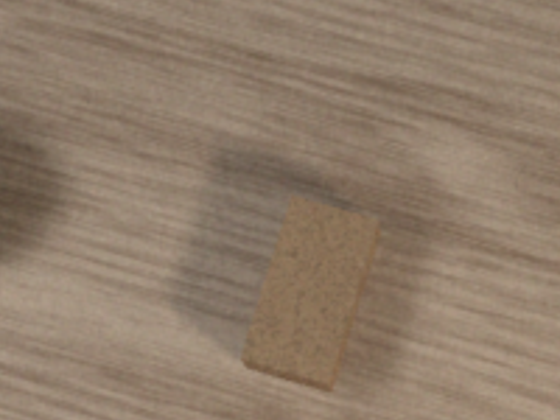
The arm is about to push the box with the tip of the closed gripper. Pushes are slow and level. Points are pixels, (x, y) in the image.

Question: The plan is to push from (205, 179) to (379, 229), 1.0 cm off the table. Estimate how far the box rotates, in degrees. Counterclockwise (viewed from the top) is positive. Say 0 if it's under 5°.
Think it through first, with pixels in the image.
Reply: In the image, it goes mostly right.
The center of mass is at (311, 295).
The push's line passes above the center of mass.
Pushing right, above the center of mass, turns it clockwise.
Answer: -49
